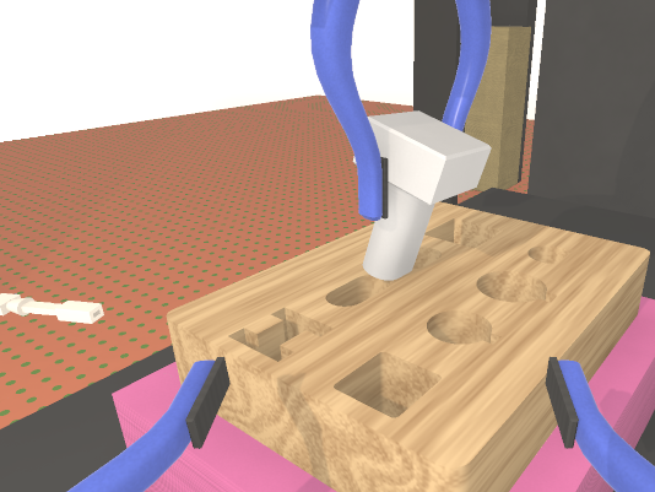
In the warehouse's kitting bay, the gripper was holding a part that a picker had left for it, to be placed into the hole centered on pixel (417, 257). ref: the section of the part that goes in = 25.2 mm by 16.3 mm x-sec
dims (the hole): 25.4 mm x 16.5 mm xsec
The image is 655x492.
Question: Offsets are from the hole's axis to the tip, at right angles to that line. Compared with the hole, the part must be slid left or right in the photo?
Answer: Right
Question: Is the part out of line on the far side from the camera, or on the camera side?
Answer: On the camera side, 15 mm.
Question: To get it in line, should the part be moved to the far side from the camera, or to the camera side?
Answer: To the far side from the camera, 15 mm.
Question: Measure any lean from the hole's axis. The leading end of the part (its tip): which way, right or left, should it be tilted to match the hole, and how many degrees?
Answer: Right, 16°
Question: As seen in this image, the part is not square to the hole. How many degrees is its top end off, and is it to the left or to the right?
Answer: 16 degrees, to the right
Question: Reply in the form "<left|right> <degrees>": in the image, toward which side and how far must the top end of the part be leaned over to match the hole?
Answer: left 16
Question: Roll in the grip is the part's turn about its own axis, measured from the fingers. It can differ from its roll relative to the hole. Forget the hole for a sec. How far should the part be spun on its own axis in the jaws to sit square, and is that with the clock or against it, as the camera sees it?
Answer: 6 degrees with the clock
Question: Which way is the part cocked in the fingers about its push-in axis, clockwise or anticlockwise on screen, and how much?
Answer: anticlockwise, 6°
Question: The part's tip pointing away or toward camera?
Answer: away
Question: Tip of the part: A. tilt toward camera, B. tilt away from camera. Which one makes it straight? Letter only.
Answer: A
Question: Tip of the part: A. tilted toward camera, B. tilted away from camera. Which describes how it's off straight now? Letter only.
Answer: B
